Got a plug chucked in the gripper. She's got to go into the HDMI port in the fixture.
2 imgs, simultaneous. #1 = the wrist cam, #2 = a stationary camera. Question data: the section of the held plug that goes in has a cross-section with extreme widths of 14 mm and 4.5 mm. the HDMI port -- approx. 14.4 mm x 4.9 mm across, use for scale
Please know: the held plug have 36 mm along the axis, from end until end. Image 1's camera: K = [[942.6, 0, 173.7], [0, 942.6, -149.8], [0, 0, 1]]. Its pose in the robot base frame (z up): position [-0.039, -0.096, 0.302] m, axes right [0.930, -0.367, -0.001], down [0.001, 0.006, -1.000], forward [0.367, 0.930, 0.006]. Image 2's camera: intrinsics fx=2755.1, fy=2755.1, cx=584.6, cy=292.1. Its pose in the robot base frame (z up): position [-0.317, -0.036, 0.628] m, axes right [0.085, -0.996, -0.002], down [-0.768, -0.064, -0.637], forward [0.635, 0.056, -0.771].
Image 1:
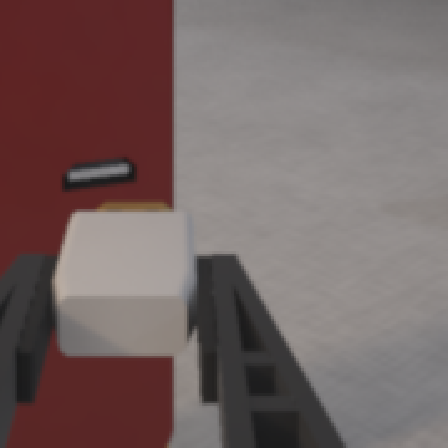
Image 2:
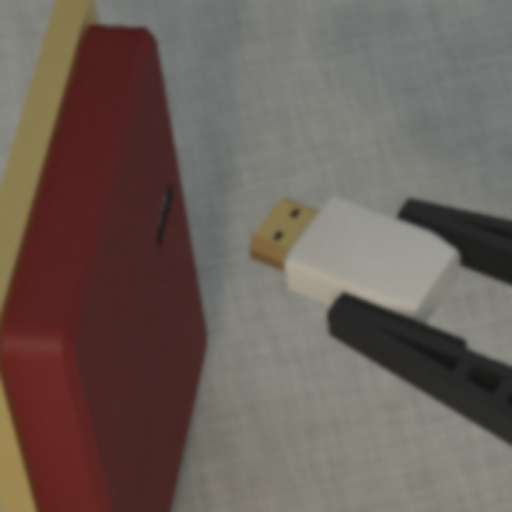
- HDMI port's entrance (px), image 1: [100, 173]
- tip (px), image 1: [134, 216]
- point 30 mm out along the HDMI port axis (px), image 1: [157, 234]
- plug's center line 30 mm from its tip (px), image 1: [125, 303]
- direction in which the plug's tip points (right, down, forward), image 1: [0.00, 0.00, 1.00]
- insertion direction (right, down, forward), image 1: [-0.37, 0.01, 0.93]
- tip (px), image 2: [267, 224]
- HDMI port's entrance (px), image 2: [164, 214]
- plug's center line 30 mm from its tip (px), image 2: [409, 280]
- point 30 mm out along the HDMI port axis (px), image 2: [324, 224]
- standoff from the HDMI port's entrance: 0.0192 m
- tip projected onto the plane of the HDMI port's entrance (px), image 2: [165, 218]
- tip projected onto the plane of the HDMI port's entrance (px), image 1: [100, 179]

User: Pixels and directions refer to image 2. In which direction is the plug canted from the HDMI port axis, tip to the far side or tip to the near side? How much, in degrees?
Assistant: far side, 14°

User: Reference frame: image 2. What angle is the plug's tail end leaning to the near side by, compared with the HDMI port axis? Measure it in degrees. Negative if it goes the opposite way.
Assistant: 14

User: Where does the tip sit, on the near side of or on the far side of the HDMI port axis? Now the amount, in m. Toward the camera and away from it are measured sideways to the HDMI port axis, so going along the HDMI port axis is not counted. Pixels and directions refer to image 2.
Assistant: far side, 0.0007 m

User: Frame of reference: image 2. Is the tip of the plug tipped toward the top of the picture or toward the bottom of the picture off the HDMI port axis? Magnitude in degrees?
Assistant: up, 16°

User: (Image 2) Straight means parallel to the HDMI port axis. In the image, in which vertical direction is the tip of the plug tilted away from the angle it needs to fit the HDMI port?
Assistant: Up
